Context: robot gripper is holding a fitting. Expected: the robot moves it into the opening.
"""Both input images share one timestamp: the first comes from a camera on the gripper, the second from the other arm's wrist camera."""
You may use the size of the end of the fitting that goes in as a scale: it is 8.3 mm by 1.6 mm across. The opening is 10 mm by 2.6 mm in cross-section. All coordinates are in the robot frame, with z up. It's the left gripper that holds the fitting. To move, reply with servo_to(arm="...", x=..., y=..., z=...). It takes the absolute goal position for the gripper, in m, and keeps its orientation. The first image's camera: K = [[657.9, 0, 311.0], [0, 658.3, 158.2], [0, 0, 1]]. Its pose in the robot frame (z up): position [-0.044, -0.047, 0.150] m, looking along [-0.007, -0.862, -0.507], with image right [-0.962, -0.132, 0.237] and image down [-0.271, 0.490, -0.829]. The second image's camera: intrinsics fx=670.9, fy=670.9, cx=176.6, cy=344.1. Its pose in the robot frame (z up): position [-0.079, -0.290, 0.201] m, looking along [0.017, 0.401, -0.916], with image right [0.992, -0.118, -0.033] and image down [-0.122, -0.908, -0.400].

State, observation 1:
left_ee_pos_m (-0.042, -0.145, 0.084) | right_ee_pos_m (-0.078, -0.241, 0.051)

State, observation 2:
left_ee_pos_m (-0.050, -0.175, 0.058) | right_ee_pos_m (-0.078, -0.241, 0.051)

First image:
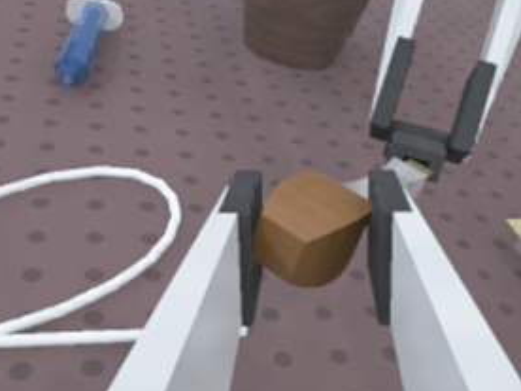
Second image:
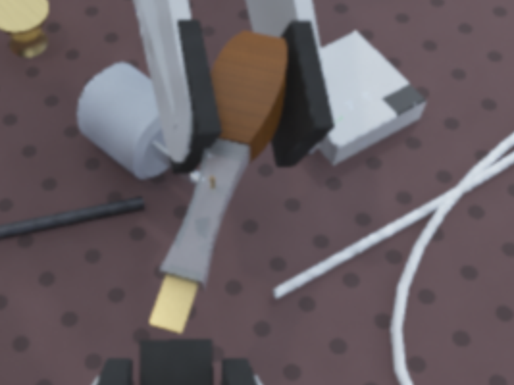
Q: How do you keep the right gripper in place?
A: servo_to(arm="right", x=-0.078, y=-0.241, z=0.051)
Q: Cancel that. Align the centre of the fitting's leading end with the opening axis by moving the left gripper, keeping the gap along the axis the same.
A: servo_to(arm="left", x=-0.048, y=-0.175, z=0.058)
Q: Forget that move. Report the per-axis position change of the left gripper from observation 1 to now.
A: (-0.008, -0.030, -0.026)
